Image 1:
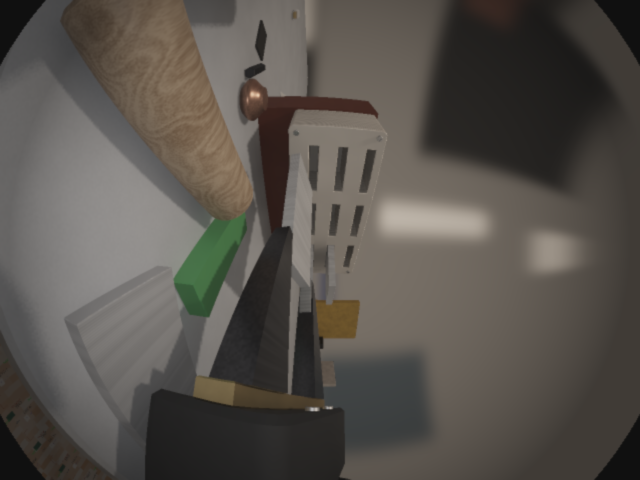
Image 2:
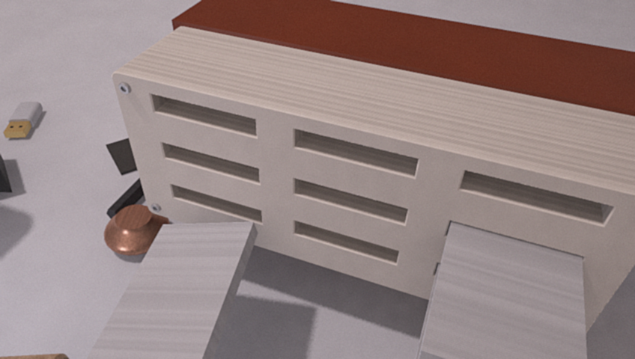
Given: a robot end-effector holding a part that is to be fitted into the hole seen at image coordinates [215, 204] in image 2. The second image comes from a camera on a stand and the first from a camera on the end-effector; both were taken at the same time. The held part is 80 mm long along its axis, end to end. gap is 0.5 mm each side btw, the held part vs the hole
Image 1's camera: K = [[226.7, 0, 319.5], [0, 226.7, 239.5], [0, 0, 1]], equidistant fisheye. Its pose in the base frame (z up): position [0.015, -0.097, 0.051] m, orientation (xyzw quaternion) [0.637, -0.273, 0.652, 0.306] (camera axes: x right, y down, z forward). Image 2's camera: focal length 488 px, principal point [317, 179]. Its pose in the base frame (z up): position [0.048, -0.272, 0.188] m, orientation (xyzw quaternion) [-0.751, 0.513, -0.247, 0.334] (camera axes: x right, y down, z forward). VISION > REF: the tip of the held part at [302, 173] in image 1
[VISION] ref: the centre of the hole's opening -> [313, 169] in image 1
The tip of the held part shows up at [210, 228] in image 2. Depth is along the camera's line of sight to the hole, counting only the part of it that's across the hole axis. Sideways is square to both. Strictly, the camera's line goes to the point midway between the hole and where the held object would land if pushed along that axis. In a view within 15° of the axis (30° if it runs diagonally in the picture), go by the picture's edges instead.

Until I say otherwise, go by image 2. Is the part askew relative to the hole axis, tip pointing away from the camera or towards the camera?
Away
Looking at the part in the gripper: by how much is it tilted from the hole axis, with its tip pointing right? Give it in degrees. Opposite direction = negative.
-9.3
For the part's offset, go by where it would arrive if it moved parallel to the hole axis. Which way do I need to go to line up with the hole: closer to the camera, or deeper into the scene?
Closer to the camera.
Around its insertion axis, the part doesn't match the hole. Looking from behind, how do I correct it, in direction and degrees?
Clockwise by 13.6°
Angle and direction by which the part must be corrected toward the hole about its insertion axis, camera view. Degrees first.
13.6° clockwise
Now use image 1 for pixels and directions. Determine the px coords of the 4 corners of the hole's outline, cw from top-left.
[309, 145], [319, 146], [316, 190], [307, 190]
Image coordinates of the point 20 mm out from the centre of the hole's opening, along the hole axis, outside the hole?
[312, 183]
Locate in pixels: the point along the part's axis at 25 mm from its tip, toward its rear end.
[300, 198]
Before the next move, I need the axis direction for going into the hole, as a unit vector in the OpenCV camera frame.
[0.00, -0.75, 0.66]
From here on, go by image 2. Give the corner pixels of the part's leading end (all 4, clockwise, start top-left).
[163, 224], [253, 221], [258, 232], [169, 234]
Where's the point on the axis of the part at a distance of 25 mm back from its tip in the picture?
[187, 277]
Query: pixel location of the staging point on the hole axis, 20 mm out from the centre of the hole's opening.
[188, 238]
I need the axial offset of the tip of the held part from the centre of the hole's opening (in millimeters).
6.5
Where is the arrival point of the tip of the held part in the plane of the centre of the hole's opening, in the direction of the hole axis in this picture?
[218, 217]
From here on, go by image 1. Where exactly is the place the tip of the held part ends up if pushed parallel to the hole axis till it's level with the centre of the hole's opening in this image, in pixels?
[303, 169]
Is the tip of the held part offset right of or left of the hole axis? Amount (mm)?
7.6 mm left
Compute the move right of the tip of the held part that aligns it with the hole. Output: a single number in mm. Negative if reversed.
7.6
